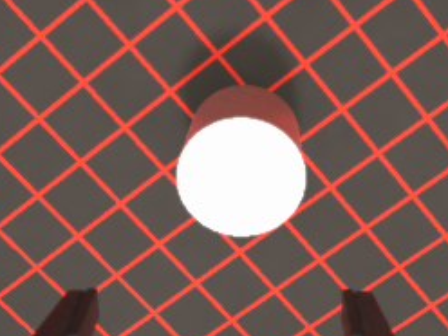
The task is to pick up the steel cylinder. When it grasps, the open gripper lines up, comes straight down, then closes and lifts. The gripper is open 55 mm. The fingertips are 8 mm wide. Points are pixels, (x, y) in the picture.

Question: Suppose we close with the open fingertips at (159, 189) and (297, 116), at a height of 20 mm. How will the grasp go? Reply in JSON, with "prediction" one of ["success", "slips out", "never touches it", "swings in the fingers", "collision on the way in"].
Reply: {"prediction": "success"}
